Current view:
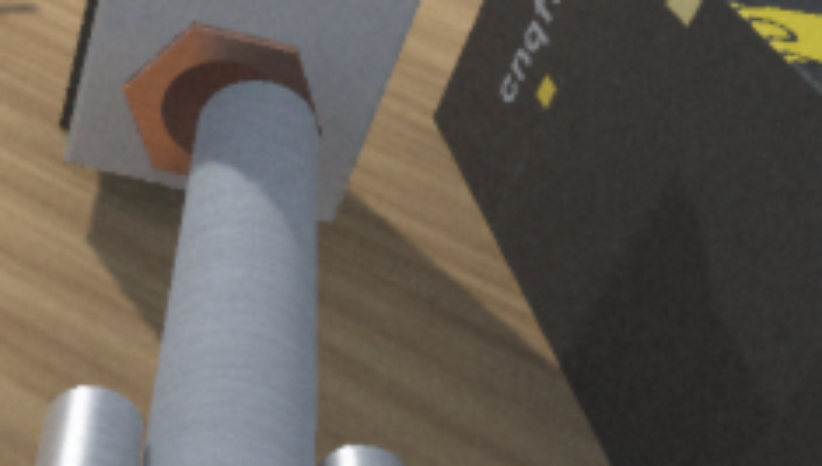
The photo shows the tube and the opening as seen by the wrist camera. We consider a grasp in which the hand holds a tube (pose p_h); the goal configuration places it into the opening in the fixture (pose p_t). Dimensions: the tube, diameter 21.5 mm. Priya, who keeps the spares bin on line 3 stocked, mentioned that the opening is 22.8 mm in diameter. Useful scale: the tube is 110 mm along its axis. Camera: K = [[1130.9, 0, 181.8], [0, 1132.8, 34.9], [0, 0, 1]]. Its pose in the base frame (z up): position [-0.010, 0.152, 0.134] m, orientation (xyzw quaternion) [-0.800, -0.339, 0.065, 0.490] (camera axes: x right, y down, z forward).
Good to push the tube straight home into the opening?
No. Tilt the tube's back end 2° right, pivoting on its leading end. Move the tube 6.5 mm left and 0.8 mm to the far side. Then guide it straight in.
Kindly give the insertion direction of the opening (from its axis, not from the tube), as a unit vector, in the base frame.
[-0.57, 0.82, 0.00]
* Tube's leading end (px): (257, 131)
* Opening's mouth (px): (222, 112)
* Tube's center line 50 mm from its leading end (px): (239, 335)
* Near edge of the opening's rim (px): (224, 60)
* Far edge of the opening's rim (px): (220, 162)
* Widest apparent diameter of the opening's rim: 123 px
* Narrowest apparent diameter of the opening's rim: 101 px
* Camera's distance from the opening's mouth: 20.9 cm
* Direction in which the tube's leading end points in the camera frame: [0.11, -0.50, 0.86]
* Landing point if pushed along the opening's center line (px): (257, 111)
